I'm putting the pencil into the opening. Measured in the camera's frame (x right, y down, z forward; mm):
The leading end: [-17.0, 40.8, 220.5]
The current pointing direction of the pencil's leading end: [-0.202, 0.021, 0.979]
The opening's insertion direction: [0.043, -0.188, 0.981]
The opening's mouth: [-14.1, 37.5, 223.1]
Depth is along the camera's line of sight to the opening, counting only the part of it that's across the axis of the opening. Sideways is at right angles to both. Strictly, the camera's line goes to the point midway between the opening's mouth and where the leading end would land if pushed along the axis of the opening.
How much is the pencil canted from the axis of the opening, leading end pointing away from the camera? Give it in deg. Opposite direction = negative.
15.7
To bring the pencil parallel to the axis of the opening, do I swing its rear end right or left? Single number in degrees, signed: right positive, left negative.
-9.9
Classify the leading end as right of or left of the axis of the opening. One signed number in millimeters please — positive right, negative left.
-2
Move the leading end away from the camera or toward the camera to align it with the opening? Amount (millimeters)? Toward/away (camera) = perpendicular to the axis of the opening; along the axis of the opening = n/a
toward, 3 mm
